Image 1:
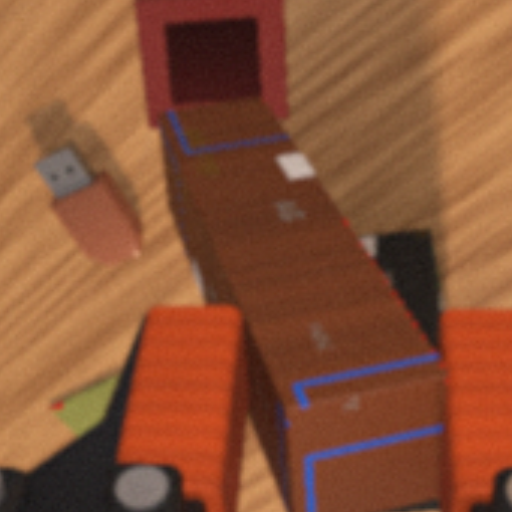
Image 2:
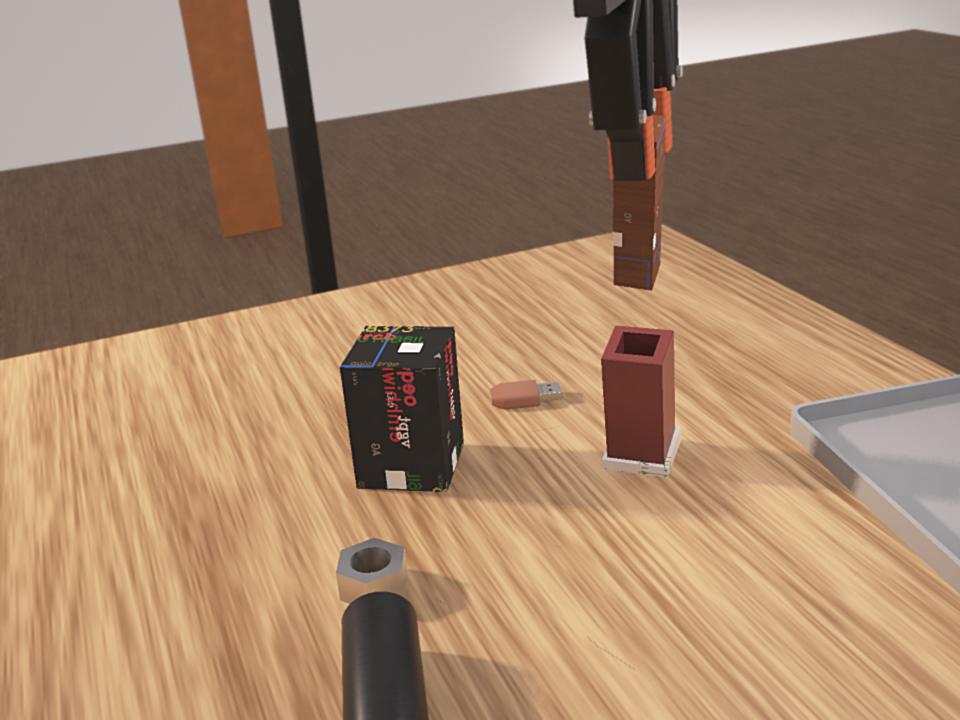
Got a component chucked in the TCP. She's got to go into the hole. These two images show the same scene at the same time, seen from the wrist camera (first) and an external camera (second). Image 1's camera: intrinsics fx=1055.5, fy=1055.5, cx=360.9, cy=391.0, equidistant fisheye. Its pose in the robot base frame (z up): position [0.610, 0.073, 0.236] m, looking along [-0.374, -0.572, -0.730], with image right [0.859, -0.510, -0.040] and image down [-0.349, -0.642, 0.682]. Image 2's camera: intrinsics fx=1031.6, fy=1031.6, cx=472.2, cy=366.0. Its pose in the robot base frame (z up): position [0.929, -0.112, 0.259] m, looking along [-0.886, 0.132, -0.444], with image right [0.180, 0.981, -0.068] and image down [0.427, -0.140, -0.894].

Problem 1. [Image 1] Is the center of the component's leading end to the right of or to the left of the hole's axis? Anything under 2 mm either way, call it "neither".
neither

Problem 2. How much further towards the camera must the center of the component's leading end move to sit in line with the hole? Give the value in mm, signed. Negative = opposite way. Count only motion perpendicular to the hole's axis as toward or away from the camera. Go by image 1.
-1

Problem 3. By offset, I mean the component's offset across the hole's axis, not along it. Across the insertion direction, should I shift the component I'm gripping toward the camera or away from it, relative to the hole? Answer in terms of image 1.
I should shift it away from the camera.

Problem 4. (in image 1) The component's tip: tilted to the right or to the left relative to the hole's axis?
Left

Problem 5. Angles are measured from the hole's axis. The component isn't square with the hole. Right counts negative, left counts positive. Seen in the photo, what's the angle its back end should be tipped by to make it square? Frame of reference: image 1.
11°

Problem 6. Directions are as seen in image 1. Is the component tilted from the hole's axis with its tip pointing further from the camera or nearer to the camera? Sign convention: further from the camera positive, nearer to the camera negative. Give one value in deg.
6

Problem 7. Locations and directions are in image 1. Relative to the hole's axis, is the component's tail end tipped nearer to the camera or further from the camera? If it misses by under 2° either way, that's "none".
Nearer
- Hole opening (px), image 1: (213, 61)
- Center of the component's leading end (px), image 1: (214, 152)
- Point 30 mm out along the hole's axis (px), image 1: (214, 141)
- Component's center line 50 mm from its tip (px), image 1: (302, 325)
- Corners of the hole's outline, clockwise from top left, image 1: (163, 23), (257, 16), (262, 98), (171, 105)
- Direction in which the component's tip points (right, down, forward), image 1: [-0.32, -0.58, 0.75]
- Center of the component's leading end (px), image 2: (637, 275)
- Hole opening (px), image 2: (637, 343)
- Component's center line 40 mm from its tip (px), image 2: (638, 199)
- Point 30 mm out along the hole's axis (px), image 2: (635, 284)
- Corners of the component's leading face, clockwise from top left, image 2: (622, 259), (660, 265), (652, 291), (613, 285)
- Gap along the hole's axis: 35 mm
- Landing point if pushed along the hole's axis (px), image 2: (639, 344)
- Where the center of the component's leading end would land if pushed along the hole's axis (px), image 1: (213, 57)

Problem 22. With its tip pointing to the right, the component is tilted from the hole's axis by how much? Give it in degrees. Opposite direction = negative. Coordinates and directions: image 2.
-2
